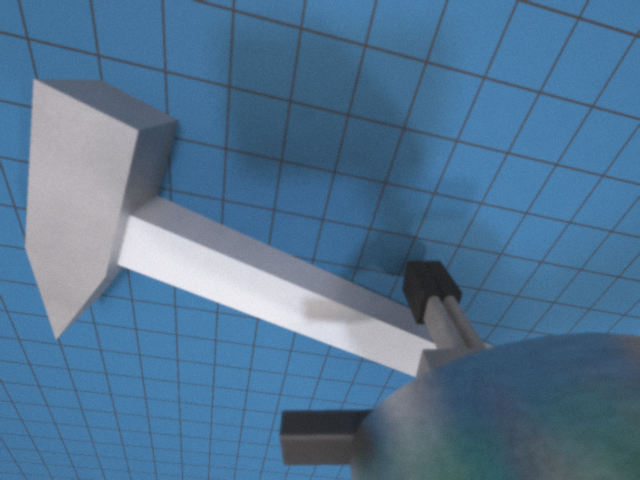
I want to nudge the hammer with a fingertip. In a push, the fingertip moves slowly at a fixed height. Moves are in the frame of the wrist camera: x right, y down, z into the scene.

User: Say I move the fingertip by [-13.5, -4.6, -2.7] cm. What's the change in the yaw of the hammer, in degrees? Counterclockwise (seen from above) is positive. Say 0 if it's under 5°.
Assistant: 40
